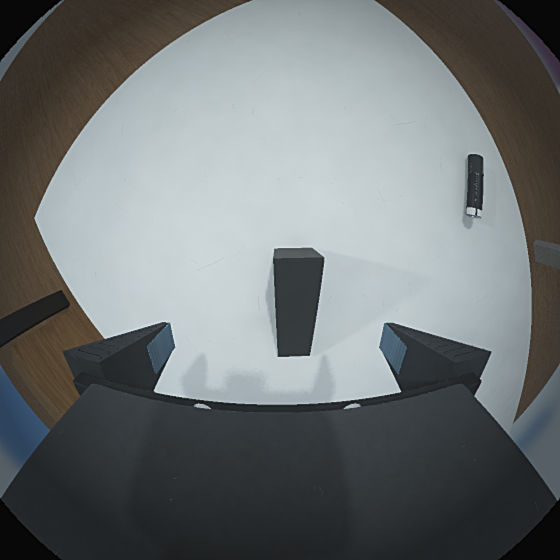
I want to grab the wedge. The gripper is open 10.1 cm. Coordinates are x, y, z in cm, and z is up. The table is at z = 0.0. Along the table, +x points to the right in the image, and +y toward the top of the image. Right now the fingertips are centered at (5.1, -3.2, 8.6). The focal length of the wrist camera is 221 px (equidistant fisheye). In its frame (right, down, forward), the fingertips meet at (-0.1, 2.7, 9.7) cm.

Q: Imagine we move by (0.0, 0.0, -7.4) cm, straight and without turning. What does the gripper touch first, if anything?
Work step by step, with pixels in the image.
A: Path of the gripper's tip: (277, 339) to (277, 289)
Height above the table: 8.6 cm to 1.2 cm
Nothing is in the way.
Answer: Nothing

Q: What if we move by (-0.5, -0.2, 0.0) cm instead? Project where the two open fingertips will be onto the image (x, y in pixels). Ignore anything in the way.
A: (165, 337) and (371, 339)

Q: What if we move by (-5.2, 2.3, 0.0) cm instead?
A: (90, 287) and (274, 290)

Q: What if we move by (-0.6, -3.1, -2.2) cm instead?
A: (188, 360) and (349, 362)

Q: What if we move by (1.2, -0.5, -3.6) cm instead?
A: (215, 315) and (374, 314)

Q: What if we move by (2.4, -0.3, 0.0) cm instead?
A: (220, 344) and (418, 336)

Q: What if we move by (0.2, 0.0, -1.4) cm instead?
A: (185, 323) and (373, 323)

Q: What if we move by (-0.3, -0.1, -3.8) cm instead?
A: (192, 307) and (351, 307)
